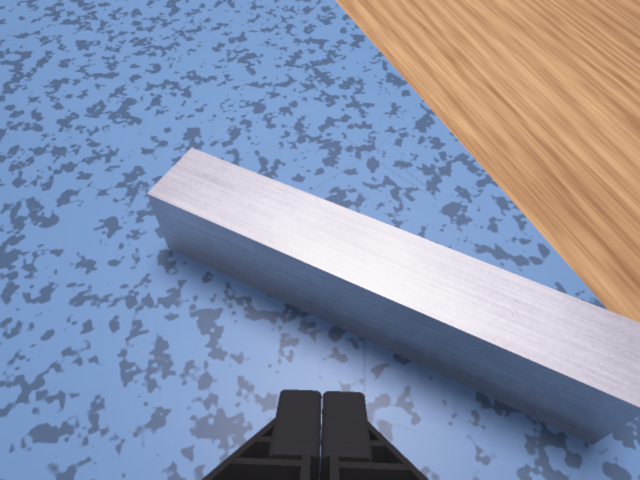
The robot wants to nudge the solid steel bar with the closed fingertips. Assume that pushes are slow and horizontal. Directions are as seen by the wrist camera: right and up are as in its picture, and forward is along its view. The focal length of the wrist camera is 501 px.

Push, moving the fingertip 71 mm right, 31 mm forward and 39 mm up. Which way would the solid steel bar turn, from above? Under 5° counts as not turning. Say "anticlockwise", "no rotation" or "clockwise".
anticlockwise
